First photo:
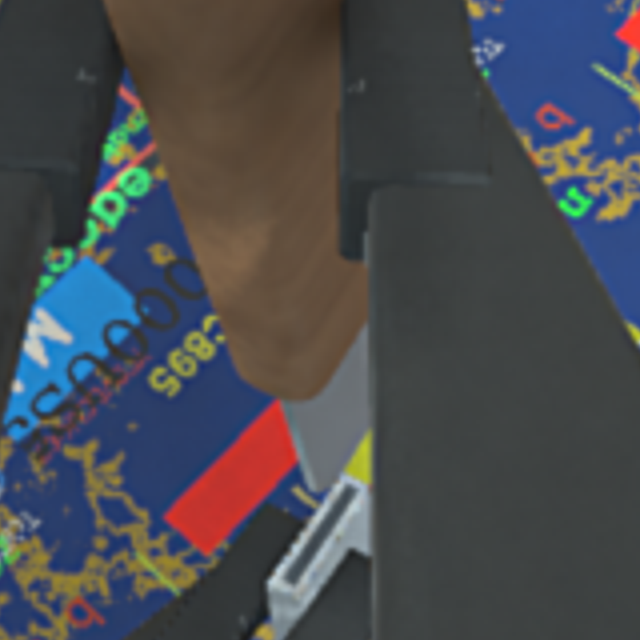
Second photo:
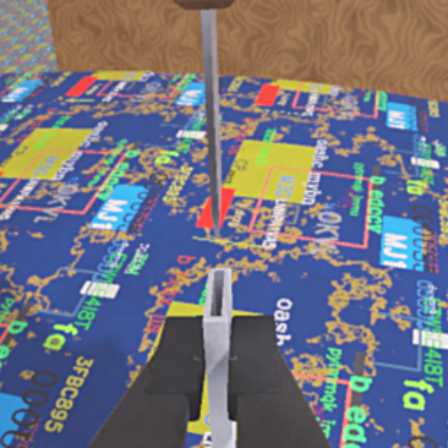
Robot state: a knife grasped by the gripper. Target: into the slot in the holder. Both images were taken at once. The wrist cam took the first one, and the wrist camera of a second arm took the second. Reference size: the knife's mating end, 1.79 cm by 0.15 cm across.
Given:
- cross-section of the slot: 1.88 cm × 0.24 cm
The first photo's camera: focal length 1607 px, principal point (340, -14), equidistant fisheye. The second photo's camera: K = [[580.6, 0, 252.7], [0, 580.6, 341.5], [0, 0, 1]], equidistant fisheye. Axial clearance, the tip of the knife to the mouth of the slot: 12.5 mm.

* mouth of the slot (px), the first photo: (321, 533)
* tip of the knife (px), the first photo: (350, 456)
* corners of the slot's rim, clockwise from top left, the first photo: (347, 482), (360, 489), (294, 587), (281, 579)
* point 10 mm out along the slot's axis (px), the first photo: (320, 505)
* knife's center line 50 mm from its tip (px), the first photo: (316, 316)
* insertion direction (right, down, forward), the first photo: [0.00, 0.69, 0.72]
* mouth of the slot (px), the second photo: (217, 291)
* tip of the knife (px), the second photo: (218, 224)
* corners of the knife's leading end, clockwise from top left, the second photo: (217, 211), (220, 211), (219, 237), (215, 238)
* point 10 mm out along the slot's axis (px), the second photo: (216, 251)
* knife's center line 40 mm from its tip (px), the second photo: (210, 47)
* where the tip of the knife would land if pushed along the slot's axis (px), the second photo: (220, 273)
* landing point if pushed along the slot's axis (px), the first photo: (349, 493)
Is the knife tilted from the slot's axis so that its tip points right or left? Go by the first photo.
right
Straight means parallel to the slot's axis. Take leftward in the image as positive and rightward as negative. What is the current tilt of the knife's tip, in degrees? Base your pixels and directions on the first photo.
-5°
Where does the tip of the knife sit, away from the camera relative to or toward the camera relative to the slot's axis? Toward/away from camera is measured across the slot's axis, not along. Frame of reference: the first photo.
away
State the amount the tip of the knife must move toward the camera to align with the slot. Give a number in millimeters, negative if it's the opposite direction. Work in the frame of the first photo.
+6.7
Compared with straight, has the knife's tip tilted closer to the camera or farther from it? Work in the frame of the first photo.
Farther from the camera.
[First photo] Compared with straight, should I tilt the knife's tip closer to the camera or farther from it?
Closer to the camera.
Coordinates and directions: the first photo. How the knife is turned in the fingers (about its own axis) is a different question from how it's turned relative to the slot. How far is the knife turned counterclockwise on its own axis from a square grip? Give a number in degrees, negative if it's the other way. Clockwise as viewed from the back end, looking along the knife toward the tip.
-29
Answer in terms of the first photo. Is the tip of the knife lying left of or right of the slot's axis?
right
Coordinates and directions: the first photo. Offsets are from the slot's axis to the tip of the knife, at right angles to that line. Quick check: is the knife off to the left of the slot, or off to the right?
It's off to the right.
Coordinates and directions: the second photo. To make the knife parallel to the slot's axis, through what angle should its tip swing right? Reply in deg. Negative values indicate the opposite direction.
-1
